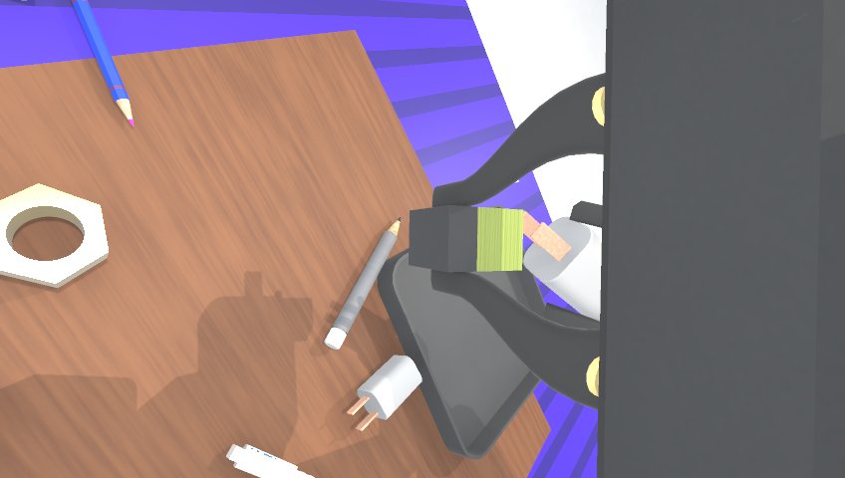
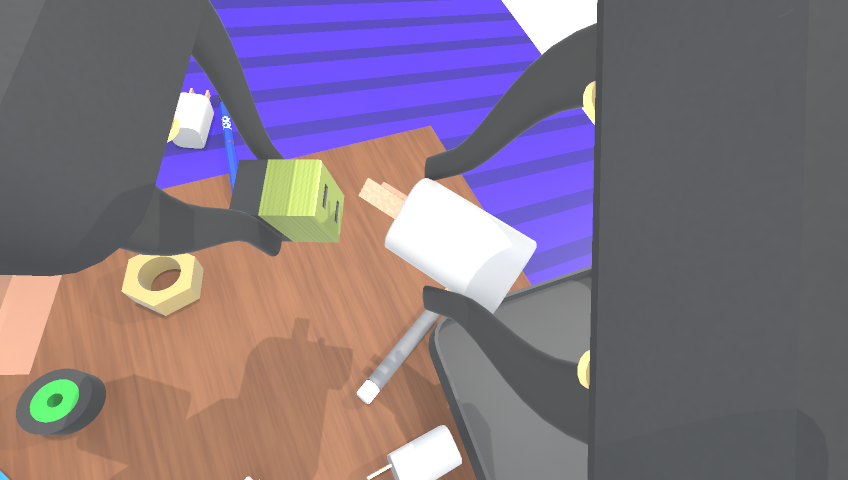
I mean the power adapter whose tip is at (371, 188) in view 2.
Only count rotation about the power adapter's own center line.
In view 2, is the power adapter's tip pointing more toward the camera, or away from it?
Away
